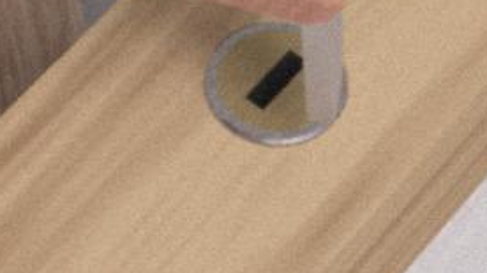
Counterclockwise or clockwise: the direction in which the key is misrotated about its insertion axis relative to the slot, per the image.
counterclockwise
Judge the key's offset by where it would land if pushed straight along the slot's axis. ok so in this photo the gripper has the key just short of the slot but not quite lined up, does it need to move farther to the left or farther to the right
farther to the left
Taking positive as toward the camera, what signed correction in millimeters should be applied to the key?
-8.5 mm
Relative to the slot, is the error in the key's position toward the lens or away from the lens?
Toward the lens
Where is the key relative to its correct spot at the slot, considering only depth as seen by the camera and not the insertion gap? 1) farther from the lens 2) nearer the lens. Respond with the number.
2
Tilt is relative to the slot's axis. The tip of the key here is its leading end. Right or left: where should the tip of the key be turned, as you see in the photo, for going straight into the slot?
left
